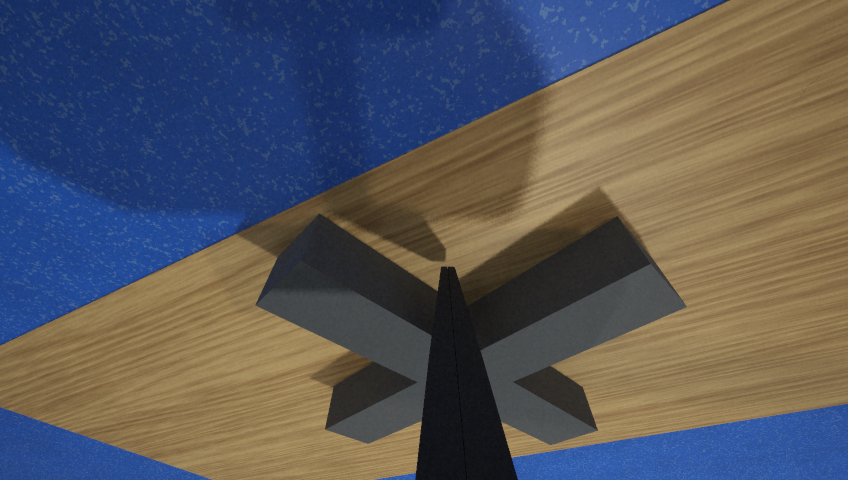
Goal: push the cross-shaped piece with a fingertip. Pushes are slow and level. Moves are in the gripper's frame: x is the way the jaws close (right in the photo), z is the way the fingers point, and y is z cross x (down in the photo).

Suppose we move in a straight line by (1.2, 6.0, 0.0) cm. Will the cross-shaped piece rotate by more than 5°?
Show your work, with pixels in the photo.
The push goes from (447, 271) to (464, 358).
In the photo, it goes mostly down.
The center of mass is at (462, 357). Projected to the push's height, it's at (461, 344).
The push's line passes through the center of mass.
Pushing down, through the center of mass, slides it with almost no turn.
Answer: No.
